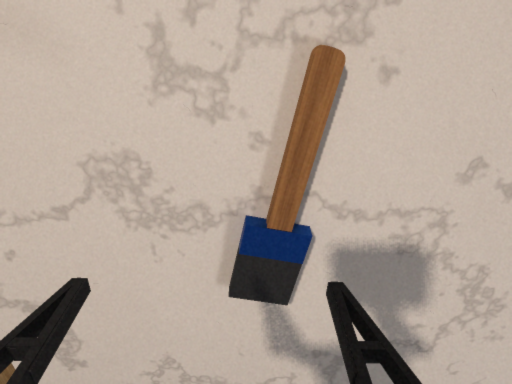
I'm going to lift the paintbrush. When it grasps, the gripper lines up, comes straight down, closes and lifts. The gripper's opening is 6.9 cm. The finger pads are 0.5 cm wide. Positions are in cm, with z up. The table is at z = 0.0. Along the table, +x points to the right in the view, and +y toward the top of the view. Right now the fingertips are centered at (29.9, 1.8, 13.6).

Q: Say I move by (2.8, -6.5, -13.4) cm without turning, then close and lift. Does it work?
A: Yes.

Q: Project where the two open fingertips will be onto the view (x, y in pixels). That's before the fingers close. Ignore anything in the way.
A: (225, 220) and (319, 221)

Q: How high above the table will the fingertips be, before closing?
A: 0.3 cm
